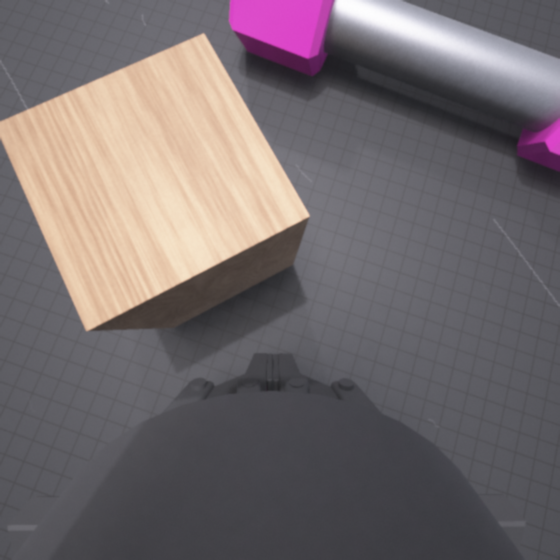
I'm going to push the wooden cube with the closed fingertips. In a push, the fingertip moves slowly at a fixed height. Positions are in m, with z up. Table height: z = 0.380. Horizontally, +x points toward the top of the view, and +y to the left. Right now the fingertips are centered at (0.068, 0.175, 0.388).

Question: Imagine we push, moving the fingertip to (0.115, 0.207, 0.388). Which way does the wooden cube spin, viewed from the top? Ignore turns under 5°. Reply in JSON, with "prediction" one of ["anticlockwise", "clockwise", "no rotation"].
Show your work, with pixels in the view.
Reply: The push goes from (272, 369) to (196, 252).
In the view, it goes mostly up.
The center of mass is at (185, 213). Projected to the push's height, it's at (200, 232).
The push's line passes left of the center of mass.
Pushing up, left of the center of mass, turns it clockwise.
Answer: {"prediction": "clockwise"}
